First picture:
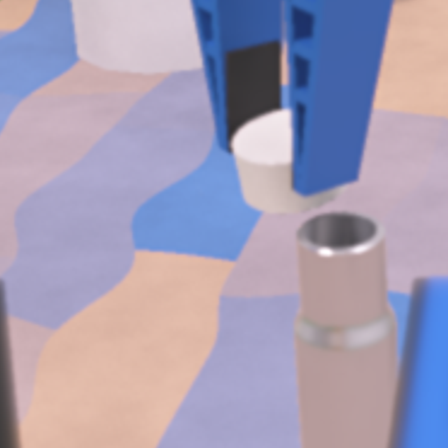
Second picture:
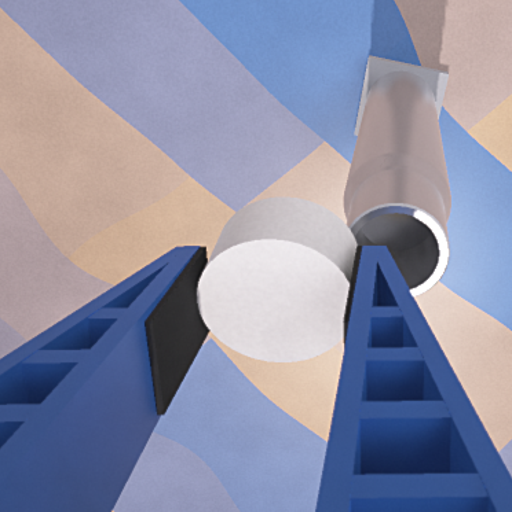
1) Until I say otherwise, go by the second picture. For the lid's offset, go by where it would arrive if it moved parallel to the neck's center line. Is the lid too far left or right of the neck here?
left
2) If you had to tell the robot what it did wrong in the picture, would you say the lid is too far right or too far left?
I'd say it's too far left.
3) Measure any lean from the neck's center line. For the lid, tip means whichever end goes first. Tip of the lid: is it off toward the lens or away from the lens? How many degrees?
Toward the lens, 8°
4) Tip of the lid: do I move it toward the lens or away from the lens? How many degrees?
Away from the lens, 8°
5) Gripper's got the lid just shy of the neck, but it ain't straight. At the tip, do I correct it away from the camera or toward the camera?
Away
